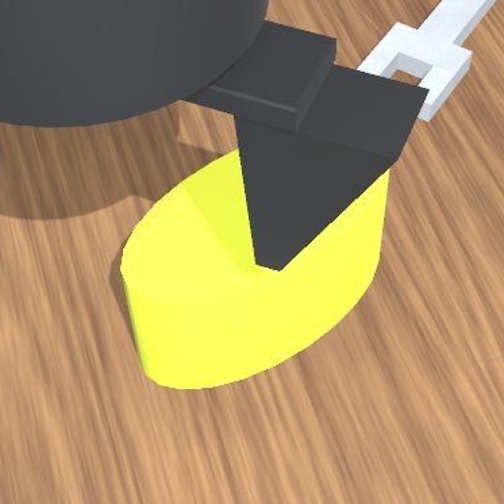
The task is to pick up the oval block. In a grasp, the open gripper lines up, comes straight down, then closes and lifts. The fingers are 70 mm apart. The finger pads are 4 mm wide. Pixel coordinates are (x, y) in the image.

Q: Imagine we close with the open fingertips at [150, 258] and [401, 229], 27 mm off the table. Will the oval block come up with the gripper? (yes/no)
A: no
